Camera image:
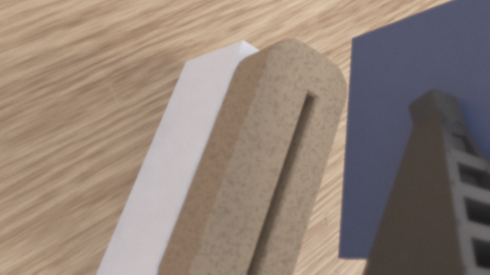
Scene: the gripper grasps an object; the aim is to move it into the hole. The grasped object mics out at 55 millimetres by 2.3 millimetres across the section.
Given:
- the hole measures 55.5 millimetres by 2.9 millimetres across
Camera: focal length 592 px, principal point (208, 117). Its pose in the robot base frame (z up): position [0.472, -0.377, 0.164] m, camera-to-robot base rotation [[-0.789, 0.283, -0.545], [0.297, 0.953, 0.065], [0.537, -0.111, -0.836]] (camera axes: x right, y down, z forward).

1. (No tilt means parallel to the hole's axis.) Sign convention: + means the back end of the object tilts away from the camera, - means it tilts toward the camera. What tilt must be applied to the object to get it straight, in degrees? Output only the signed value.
-7
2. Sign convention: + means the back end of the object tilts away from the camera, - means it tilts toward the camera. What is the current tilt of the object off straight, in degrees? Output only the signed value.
+7
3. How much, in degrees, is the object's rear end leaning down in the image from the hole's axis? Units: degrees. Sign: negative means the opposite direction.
-1
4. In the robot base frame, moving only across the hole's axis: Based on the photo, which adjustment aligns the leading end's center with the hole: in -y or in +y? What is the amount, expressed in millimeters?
6 mm +y
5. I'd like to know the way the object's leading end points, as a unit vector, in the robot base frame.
[0.06, 0.06, -1.00]
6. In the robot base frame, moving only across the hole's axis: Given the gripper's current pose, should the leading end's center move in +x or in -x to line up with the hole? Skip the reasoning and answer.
+x
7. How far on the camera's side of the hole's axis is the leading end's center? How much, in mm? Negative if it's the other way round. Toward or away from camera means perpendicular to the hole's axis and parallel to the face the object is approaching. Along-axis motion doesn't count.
-15
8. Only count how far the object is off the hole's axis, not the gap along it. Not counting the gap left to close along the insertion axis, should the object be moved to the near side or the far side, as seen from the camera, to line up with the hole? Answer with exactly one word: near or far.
near
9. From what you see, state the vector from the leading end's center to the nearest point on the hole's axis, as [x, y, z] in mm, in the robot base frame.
[16.7, 6.3, -0.7]
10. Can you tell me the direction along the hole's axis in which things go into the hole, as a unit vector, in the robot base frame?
[-0.07, 0.07, -1.00]
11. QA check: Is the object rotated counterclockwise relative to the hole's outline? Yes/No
Yes
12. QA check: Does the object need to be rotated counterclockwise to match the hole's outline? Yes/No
No
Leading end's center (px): (347, 142)
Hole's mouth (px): (279, 193)
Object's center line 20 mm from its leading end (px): (418, 129)
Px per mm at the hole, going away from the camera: 3.4
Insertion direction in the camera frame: [-0.46, 0.16, 0.87]
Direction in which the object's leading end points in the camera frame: [-0.56, 0.18, 0.81]
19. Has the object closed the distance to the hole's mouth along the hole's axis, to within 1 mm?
No
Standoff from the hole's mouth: 10 mm
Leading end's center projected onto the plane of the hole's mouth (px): (321, 147)
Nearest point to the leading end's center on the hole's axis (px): (304, 192)
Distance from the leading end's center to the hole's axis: 18 mm
